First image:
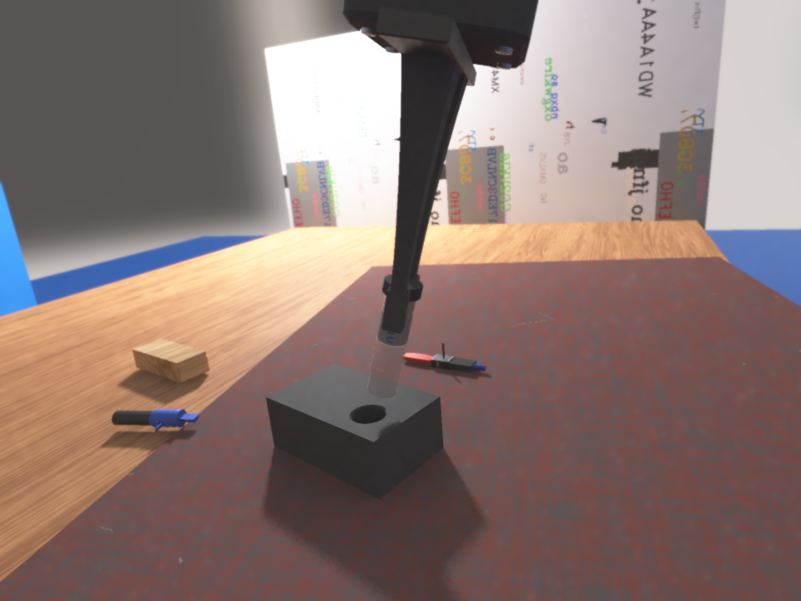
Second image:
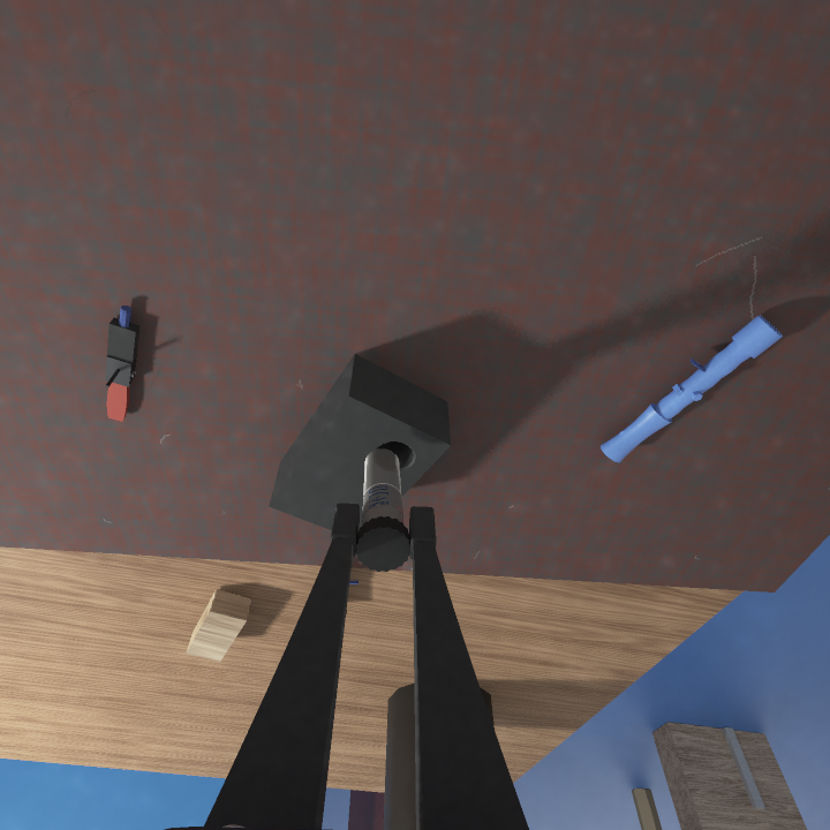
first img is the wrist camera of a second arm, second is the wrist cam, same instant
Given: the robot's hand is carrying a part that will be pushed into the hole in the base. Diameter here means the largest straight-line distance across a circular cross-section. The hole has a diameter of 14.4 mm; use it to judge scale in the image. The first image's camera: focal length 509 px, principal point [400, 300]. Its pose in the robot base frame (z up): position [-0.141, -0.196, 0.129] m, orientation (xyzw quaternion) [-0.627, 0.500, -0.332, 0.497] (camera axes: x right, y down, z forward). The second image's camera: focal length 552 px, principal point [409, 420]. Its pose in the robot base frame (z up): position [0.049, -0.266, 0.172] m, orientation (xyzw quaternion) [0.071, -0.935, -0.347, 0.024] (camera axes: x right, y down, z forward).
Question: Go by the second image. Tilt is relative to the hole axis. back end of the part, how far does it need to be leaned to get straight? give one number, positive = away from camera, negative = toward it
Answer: +16.2°
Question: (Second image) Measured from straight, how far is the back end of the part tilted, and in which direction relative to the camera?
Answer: 16.2°, toward the camera
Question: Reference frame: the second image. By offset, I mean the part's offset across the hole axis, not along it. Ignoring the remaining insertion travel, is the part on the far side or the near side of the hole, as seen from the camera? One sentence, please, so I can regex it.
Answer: It is on the near side.
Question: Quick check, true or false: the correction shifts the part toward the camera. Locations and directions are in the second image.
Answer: False
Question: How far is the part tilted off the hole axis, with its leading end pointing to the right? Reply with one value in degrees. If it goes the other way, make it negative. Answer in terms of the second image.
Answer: -2.4
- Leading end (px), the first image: [381, 390]
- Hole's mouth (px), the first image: [368, 413]
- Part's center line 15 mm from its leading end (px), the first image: [387, 359]
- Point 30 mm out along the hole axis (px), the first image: [361, 346]
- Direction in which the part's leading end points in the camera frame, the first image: [-0.19, 0.91, 0.37]
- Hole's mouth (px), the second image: [394, 457]
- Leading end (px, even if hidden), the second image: [382, 462]
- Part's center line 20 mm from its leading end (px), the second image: [382, 493]
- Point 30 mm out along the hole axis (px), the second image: [392, 520]
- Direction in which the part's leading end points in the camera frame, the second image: [-0.05, -0.42, 0.91]
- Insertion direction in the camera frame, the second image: [0.00, -0.65, 0.76]
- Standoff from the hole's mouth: 8.5 mm
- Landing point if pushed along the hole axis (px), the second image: [383, 446]
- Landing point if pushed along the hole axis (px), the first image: [383, 408]
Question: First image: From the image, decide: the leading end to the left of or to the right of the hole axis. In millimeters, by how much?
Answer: 6.3 mm right
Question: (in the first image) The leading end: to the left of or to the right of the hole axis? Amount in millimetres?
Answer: 6.3 mm right
